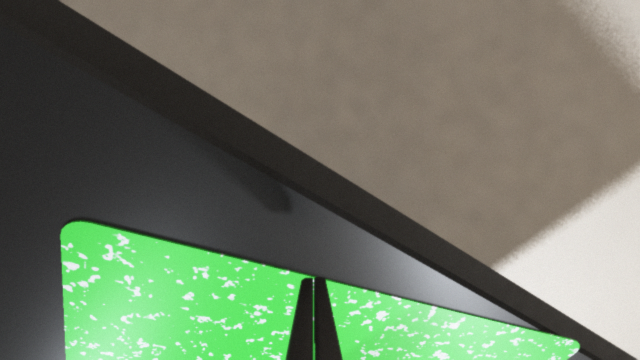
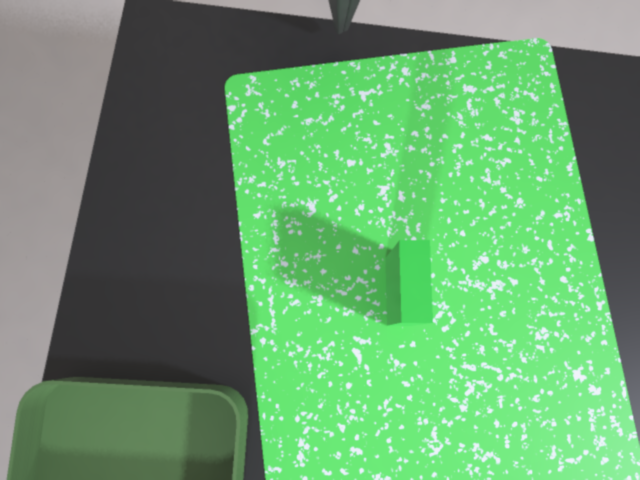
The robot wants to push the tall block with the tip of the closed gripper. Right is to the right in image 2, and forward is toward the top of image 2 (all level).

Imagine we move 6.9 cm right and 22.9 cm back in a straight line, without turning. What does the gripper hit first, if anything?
The tall block
